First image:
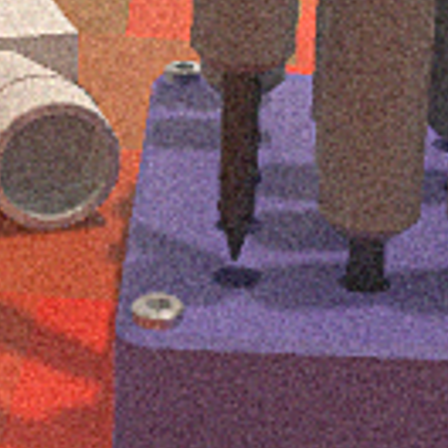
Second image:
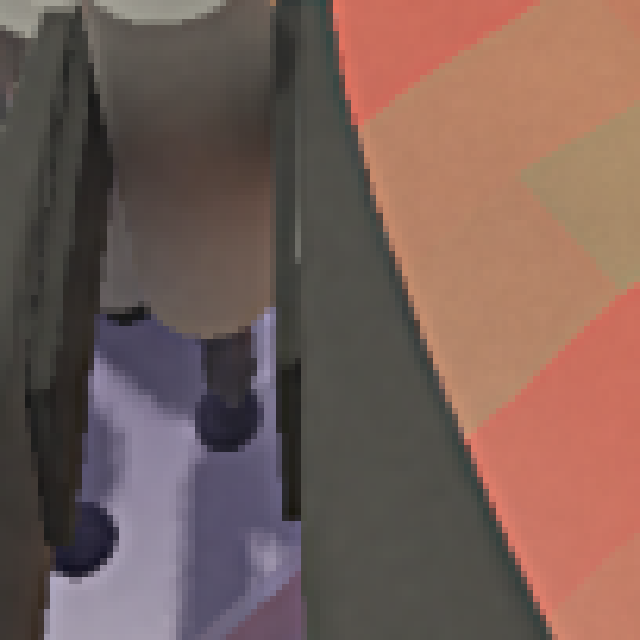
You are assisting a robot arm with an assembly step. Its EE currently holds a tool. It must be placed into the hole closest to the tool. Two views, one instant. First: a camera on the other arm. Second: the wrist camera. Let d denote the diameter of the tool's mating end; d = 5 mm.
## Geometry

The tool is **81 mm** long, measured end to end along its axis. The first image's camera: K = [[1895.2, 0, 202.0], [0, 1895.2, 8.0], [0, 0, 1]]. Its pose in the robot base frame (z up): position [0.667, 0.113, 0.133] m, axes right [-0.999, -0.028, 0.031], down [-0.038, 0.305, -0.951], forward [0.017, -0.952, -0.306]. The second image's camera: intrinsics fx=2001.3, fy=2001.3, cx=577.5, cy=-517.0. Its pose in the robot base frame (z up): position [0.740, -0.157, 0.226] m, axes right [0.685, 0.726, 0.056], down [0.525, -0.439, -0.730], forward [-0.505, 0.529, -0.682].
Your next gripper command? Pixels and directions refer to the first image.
Shift the tool 0.7 mm further from the camera. Then guide it straight in.
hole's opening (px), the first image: (237, 277)
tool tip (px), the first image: (234, 260)
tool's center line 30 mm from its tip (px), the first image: (243, 47)
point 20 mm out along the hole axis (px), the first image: (243, 138)
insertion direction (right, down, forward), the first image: [-0.03, 0.95, 0.31]
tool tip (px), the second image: (235, 404)
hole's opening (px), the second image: (228, 417)
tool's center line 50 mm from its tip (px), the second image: (198, 147)
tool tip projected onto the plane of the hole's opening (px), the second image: (236, 416)
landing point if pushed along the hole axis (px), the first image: (233, 279)
